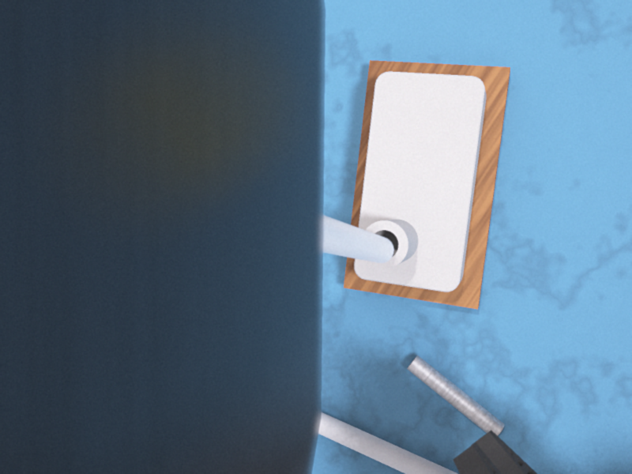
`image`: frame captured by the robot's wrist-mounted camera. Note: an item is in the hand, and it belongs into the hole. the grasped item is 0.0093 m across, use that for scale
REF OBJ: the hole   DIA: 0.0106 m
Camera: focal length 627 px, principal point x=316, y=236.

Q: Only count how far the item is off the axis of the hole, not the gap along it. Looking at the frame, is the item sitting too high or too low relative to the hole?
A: Too low
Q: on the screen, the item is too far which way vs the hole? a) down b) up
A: a
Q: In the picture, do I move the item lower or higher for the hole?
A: Move it higher in the picture.
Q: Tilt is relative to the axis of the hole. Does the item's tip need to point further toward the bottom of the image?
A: No
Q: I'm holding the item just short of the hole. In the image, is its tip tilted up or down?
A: Down
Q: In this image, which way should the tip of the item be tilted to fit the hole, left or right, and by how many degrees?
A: Left, 3 degrees
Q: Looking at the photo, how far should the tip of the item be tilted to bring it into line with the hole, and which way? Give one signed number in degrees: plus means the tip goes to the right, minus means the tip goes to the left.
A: -3°
